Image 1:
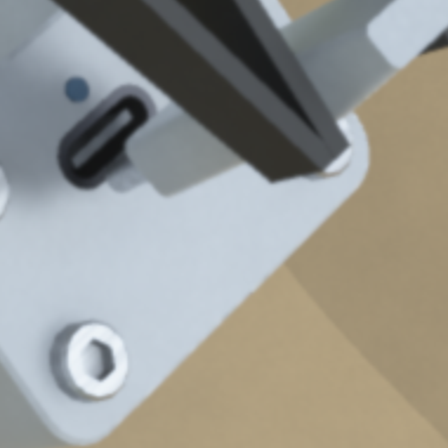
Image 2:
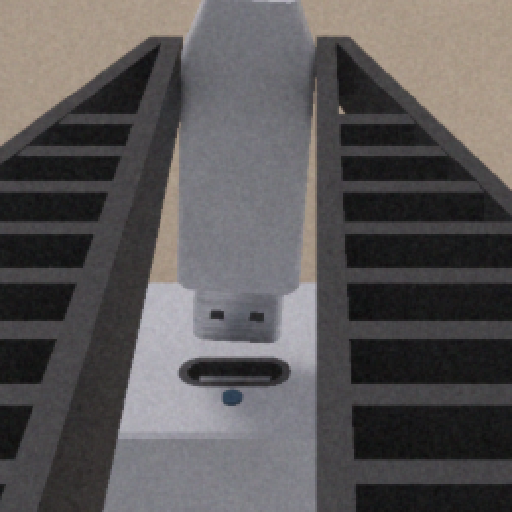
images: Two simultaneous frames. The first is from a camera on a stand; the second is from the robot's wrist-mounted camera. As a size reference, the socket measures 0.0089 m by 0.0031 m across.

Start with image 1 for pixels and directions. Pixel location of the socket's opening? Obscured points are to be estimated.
(107, 136)
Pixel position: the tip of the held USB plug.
(144, 154)
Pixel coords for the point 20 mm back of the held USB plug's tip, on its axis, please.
(281, 85)
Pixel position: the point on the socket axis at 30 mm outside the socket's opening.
(374, 62)
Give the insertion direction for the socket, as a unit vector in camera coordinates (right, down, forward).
[-0.41, 0.17, 0.90]
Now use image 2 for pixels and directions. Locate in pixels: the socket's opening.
(234, 371)
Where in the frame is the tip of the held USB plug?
(236, 334)
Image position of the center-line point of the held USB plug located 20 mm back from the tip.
(244, 158)
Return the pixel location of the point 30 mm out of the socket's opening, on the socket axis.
(226, 74)
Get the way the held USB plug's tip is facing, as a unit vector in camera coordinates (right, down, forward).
[-0.06, 0.86, 0.51]
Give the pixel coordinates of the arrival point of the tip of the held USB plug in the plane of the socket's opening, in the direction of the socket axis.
(237, 359)
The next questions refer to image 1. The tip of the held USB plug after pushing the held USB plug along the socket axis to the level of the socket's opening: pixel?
(122, 160)
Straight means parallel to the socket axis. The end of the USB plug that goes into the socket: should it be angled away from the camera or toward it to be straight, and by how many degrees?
Toward the camera, 6.7°
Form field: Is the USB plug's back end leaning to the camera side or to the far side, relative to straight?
The back end leans 6.7° to the camera side.
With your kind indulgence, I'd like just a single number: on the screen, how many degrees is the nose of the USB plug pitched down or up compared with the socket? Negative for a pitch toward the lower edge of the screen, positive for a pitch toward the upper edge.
-6.2°
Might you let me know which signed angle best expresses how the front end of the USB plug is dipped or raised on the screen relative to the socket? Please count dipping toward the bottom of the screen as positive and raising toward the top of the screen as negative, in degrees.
+6.2°
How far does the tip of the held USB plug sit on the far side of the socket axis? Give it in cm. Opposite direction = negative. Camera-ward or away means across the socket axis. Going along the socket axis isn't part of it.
0.07
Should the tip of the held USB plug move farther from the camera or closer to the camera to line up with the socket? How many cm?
0.07 cm closer
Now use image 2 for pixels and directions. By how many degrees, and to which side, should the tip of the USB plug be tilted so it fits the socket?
3.2° to the right
